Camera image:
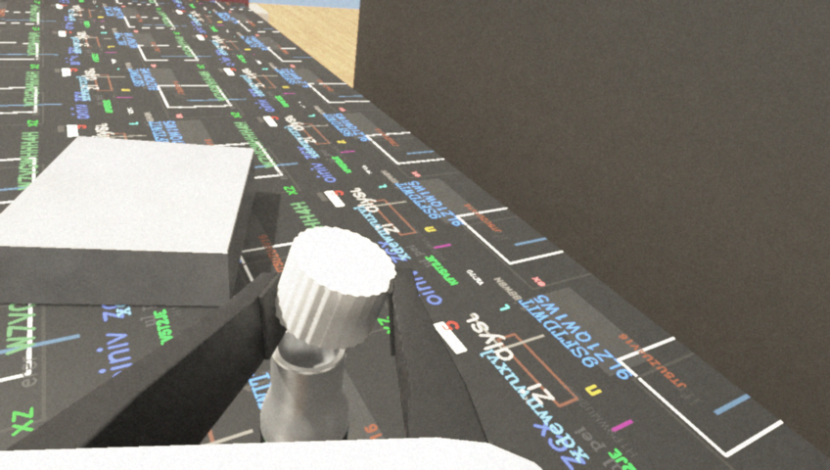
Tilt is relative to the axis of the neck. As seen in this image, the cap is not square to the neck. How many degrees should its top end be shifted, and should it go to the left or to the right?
14 degrees, to the left

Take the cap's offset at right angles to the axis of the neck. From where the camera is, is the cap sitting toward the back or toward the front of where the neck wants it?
front

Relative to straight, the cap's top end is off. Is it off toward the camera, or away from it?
toward

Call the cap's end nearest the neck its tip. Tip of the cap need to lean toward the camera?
Yes

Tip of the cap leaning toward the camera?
No

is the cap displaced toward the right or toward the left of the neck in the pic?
toward the right

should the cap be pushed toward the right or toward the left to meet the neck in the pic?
toward the left
